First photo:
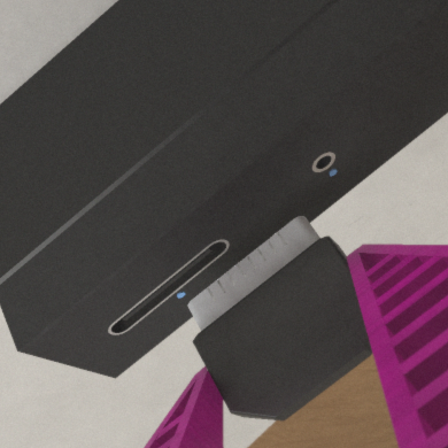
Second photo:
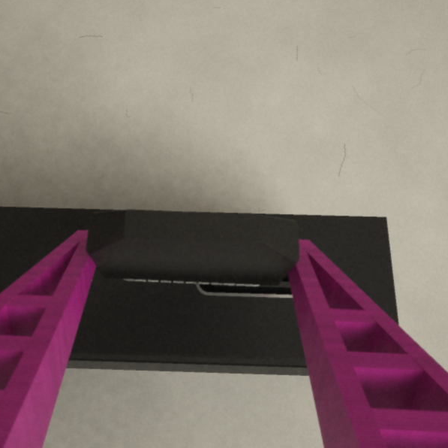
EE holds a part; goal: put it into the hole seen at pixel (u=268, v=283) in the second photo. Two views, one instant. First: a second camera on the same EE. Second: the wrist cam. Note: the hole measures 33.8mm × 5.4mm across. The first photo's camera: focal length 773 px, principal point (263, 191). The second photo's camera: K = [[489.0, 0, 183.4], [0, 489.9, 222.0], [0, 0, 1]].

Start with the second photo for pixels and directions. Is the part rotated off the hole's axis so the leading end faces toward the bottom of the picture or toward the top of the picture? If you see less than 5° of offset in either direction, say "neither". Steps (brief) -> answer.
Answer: Leading end at (191, 273)
30 mm back along its center line: (193, 231)
If it were straight, that would be at (193, 231)
The difference has a component of 0.0 px toward the top of the picture
At about 5.59 px/mm, that's 0.0 / 5.59 = 0.0 mm
Its back end leans asin(0.0 / 30) = 0° that way
So: neither
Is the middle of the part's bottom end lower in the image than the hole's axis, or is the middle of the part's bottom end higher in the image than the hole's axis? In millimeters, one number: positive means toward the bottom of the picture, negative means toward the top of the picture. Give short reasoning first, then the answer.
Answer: Leading end at (191, 273), hole at (268, 283)
Gap along the axis ≈ 7.5 mm
Pushed straight in, it lands at (191, 281)
Its miss has a component of 2.4 px toward the top of the picture
Scale that way ≈ 4.07 px/mm
Offset = 2.4 / 4.07 = 0.6 mm
So: -0.6
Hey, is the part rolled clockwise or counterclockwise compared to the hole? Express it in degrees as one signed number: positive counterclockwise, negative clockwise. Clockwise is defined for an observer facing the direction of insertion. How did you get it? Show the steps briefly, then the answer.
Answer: Across its leading end, its midline runs from (120, 270) to (262, 276)
Matched to the hole, that would run from (120, 271) to (262, 275)
So it's rolled about 1° clockwise
So: -1
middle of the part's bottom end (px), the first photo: (246, 262)
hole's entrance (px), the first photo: (168, 288)
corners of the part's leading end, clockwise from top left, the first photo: (185, 303), (299, 213), (307, 220), (195, 309)
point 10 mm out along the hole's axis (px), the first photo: (186, 322)
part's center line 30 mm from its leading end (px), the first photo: (315, 373)
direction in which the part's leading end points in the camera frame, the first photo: [-0.48, -0.69, 0.55]
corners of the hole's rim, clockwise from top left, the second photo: (200, 270), (336, 274), (338, 296), (199, 292)
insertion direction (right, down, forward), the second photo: [0.00, 0.33, 0.94]
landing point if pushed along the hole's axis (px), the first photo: (230, 237)
